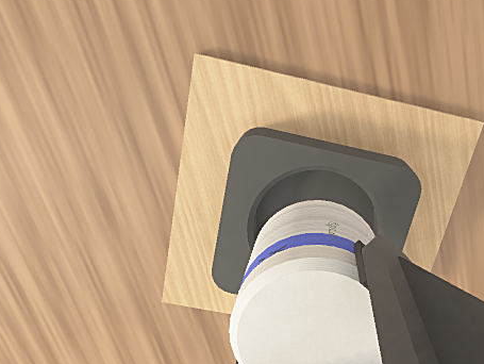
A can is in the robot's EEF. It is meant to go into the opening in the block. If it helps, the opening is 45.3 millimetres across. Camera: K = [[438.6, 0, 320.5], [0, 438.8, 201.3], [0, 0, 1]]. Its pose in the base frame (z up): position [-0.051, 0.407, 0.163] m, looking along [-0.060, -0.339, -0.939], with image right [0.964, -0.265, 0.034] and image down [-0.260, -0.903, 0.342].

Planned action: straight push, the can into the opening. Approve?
Yes. It's lined up and straight, so guide it straight in.

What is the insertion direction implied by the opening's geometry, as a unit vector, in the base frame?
[0.00, 0.00, -1.00]

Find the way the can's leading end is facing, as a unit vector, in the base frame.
[0.03, -0.03, -1.00]

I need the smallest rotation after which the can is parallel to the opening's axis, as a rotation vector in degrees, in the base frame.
[2, 1, 0]

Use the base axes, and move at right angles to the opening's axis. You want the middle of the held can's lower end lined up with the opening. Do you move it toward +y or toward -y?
-y
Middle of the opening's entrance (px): (316,232)
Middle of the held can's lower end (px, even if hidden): (316,256)
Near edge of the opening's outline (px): (312,171)
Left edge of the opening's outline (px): (253,235)
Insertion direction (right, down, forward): [-0.03, -0.34, 0.94]
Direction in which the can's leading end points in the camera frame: [0.00, -0.32, 0.95]

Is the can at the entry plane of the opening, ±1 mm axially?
No
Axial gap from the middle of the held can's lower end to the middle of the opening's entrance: 23.0 mm
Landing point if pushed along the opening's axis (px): (315,227)
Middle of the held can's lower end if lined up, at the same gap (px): (317,262)
